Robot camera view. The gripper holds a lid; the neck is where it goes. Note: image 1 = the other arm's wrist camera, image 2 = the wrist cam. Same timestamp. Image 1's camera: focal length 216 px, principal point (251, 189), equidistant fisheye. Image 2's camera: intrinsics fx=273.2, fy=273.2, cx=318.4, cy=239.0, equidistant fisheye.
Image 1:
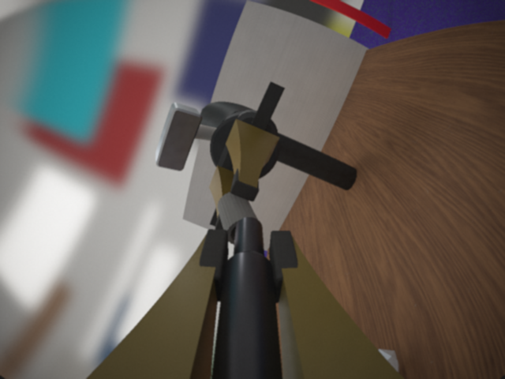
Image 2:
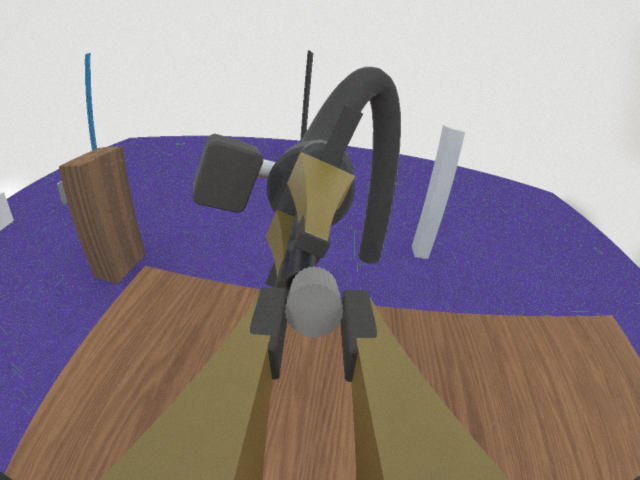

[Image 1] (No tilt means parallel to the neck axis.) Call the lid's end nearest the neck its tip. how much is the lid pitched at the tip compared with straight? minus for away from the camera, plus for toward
-6°
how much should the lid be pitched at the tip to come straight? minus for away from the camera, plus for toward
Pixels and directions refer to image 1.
+6°
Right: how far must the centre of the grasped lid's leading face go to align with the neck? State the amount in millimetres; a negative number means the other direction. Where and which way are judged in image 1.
2.0
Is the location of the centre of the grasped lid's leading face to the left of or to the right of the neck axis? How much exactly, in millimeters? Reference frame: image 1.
Left, 2.0 mm
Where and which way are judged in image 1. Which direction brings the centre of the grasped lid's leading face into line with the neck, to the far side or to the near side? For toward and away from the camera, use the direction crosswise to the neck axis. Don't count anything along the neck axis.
Near side
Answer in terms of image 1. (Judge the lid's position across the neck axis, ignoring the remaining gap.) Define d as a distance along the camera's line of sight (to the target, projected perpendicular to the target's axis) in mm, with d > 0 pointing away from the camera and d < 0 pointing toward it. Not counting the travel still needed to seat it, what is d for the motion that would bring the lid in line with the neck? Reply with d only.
-4.5
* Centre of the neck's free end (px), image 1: (249, 227)
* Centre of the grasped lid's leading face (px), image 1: (244, 232)
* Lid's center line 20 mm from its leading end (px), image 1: (233, 205)
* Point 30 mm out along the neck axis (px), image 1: (249, 194)
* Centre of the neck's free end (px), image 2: (300, 284)
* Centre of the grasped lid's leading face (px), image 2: (314, 288)
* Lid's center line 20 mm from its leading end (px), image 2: (314, 310)
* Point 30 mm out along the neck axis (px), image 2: (293, 349)
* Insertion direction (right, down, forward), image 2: [0.00, -0.43, 0.90]
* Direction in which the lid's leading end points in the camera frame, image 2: [-0.01, -0.12, 0.99]
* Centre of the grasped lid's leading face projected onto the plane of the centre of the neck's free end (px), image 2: (314, 284)
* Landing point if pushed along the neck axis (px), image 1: (243, 236)
